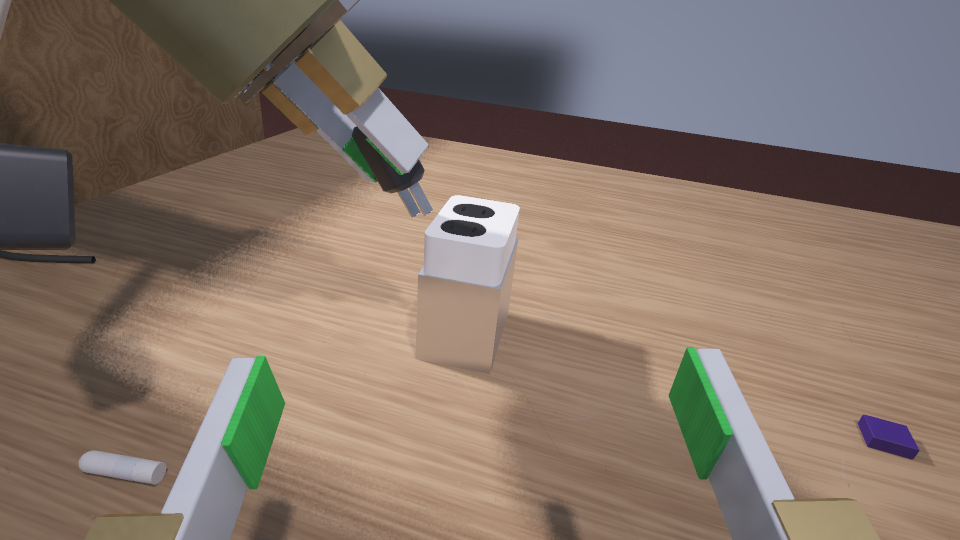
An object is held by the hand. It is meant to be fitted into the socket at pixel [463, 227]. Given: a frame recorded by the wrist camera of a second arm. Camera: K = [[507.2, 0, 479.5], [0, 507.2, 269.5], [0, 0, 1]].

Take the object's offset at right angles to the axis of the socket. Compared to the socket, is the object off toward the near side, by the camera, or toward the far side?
Toward the far side, 3.6 mm.

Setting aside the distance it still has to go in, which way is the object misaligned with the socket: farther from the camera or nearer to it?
Farther

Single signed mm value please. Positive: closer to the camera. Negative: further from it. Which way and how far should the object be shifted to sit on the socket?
3.6

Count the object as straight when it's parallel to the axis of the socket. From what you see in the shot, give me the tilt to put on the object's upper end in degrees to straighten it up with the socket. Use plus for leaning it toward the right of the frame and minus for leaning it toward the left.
31°

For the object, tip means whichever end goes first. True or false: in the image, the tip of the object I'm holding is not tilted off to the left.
True

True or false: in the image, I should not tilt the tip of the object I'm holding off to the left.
False

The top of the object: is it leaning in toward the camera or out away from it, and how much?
Out away from the camera, 7 degrees

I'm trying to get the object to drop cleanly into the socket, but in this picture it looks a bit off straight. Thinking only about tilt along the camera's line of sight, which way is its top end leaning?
Away from the camera

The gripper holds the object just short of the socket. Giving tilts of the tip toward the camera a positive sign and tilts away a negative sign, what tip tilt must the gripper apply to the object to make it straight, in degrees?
-7°

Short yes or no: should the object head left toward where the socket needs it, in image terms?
No

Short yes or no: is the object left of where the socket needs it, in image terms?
Yes

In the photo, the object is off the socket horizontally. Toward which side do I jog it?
The right side
